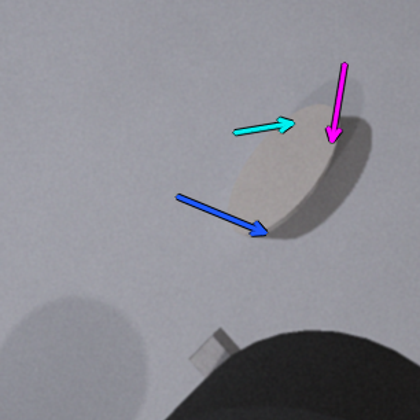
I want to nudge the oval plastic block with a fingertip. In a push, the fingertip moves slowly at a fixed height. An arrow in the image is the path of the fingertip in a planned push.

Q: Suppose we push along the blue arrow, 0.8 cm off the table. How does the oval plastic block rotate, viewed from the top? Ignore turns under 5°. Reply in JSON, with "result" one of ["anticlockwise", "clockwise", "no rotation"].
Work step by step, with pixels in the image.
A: The push goes from [178, 196] to [264, 232].
In the image, it goes mostly right.
The center of mass is at [285, 171].
The push's line passes below the center of mass.
Pushing right, below the center of mass, turns it counterclockwise.
Answer: {"result": "anticlockwise"}
